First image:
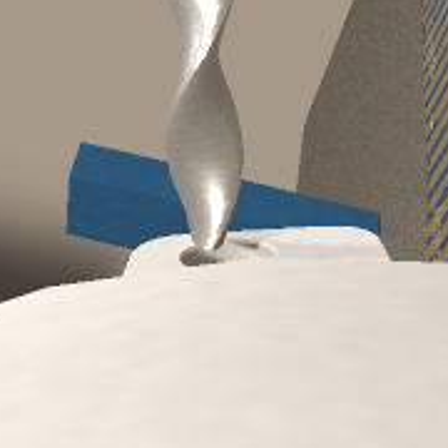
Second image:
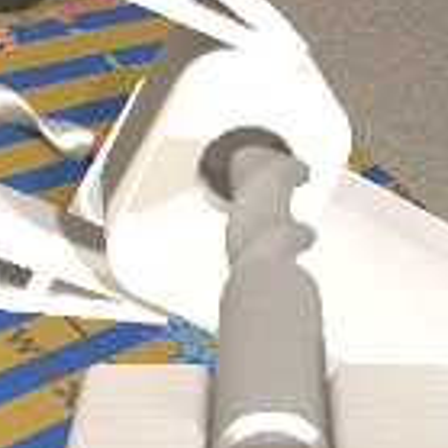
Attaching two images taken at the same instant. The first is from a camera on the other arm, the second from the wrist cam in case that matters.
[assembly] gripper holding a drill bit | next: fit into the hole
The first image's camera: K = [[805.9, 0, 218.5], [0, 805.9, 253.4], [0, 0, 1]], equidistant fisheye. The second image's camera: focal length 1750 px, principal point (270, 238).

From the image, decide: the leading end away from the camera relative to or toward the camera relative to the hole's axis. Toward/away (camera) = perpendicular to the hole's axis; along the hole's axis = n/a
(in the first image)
Away
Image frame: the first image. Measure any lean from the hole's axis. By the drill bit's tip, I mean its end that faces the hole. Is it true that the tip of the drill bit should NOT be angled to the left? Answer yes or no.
yes
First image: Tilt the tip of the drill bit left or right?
Right
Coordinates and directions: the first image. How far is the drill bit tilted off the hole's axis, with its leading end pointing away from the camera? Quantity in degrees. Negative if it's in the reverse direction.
6
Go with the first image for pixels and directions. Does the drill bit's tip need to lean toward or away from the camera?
It needs to lean toward the camera.
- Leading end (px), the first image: (207, 235)
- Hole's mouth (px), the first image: (228, 254)
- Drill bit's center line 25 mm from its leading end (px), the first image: (200, 40)
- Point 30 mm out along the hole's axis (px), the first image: (211, 14)
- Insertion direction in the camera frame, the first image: [0.07, 0.95, 0.31]
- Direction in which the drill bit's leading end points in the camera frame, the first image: [0.03, 0.91, 0.41]
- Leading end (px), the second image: (270, 167)
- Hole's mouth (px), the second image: (247, 175)
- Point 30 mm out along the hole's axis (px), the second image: (277, 258)
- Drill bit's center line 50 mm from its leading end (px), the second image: (270, 317)
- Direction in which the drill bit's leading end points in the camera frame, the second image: [0.00, -0.31, 0.95]
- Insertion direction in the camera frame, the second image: [-0.12, -0.33, 0.94]
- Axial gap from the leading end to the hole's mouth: 2 mm
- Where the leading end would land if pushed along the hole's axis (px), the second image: (268, 162)
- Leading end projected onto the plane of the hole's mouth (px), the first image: (209, 251)
